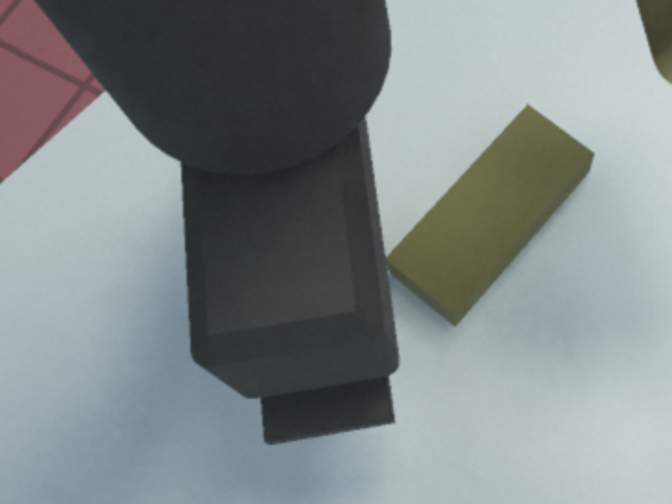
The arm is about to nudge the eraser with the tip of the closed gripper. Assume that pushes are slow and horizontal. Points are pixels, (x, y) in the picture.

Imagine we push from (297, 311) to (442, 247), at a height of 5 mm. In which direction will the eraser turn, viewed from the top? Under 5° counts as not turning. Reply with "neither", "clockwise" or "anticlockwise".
neither
